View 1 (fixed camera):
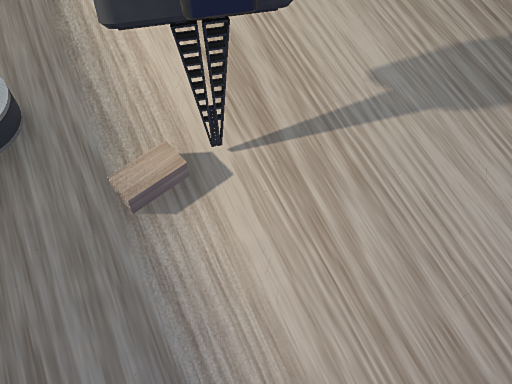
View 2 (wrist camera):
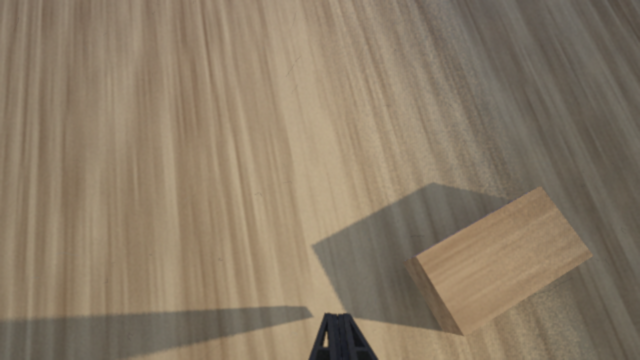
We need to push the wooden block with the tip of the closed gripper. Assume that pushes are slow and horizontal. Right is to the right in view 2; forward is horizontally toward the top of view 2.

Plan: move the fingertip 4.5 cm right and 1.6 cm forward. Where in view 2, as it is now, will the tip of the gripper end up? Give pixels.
(446, 276)

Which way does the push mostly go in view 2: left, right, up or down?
right

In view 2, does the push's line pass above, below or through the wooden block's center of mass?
Through it

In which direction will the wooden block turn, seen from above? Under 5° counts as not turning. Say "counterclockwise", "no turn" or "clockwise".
no turn
